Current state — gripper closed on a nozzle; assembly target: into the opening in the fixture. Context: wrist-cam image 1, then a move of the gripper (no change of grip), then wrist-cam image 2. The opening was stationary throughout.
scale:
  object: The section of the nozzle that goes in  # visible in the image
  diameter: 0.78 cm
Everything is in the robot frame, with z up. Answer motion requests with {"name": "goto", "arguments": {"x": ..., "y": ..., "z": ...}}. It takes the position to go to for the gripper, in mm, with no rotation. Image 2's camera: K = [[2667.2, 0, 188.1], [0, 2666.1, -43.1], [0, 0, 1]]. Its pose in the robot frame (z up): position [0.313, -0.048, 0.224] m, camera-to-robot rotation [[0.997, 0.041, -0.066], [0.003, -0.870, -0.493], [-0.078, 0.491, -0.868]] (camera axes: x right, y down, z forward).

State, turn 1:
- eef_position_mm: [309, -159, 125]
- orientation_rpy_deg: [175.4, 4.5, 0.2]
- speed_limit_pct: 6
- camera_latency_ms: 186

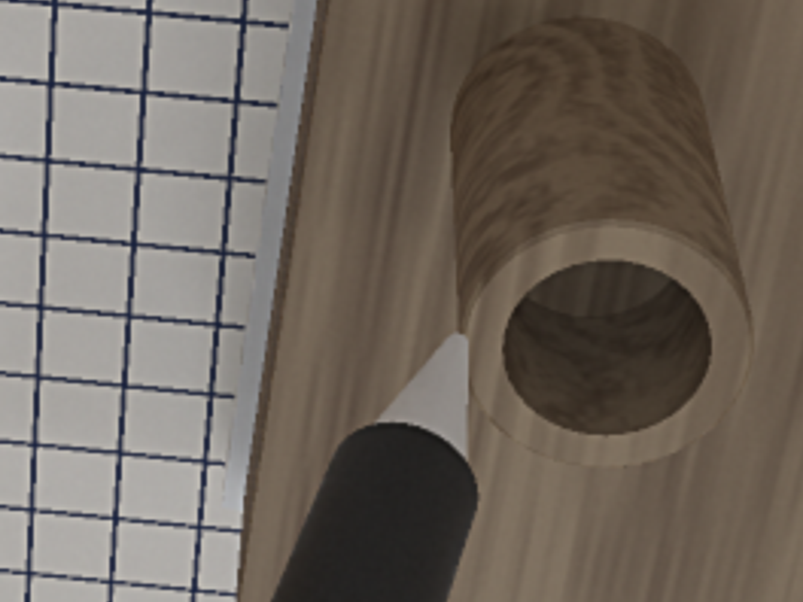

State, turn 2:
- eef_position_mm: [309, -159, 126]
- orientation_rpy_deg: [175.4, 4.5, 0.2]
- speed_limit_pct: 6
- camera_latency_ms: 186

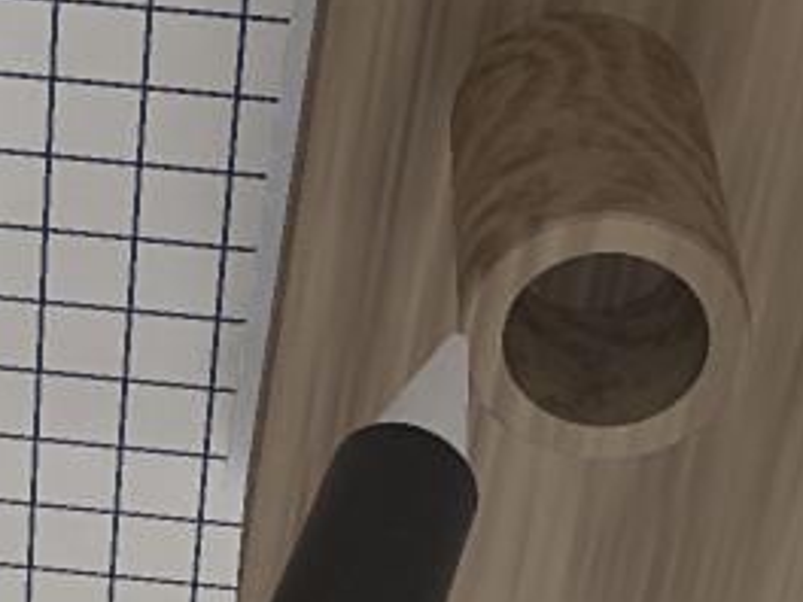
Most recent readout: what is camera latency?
186 ms
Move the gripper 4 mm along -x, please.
{"name": "goto", "arguments": {"x": 305, "y": -159, "z": 126}}
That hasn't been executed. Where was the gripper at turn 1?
[309, -159, 125]
